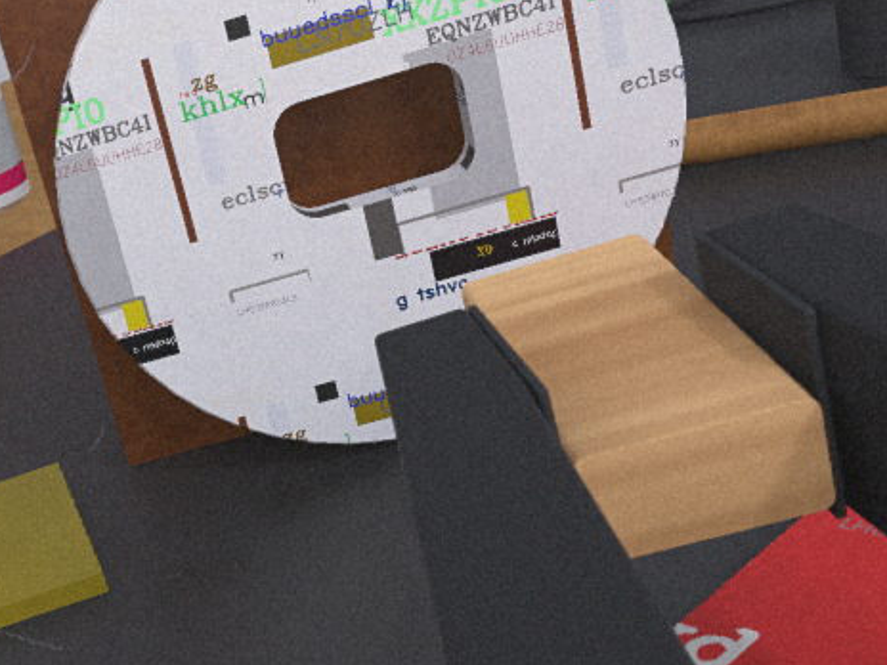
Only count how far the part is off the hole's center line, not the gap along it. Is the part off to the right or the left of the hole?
It's off to the right.

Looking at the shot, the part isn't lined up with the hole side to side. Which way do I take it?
Left

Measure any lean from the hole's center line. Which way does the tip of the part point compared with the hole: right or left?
Right

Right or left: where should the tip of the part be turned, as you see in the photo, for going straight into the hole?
left

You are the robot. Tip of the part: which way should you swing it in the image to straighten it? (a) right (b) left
b

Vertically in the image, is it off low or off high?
Low

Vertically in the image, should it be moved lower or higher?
Higher

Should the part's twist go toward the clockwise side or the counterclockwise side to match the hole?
clockwise
